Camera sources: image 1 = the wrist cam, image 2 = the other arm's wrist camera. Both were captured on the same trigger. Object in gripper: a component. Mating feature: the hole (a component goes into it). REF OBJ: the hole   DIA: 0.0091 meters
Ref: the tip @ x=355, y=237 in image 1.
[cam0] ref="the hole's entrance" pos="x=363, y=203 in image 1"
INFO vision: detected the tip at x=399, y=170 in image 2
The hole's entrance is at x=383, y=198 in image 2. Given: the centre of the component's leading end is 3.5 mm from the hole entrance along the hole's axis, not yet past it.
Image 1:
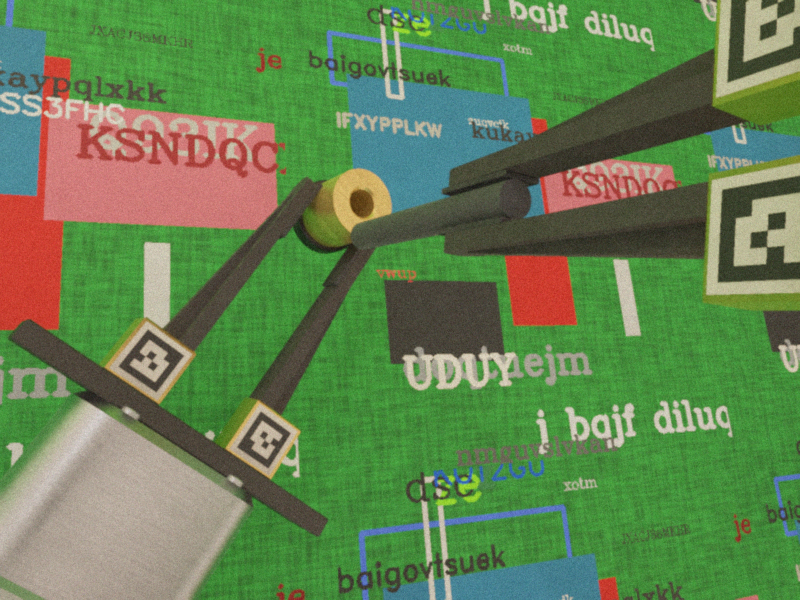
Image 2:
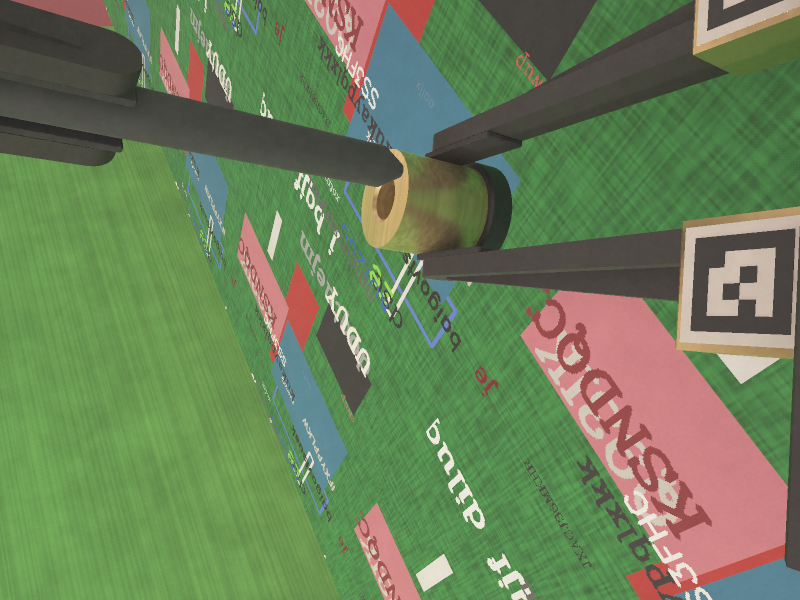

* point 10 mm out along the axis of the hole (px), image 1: x=381, y=196
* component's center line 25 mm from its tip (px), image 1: x=396, y=227
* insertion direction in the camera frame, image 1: [-0.58, 0.08, 0.81]
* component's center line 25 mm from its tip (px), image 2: x=284, y=145
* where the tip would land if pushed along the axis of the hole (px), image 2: x=414, y=174
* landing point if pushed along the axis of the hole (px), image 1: x=349, y=239
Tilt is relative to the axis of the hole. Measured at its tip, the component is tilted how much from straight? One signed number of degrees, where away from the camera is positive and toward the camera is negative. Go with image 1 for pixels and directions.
+7.7°
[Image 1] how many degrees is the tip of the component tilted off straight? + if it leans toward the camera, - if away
-7.7°
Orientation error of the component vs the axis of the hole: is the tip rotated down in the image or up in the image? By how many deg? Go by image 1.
1.1° up
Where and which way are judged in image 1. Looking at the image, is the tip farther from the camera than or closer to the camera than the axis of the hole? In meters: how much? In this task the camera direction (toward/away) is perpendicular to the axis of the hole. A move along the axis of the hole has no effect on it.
0.0092 m closer
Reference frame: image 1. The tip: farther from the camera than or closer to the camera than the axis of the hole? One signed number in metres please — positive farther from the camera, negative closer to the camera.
-0.0092
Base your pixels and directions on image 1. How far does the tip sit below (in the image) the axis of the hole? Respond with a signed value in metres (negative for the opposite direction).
0.0092
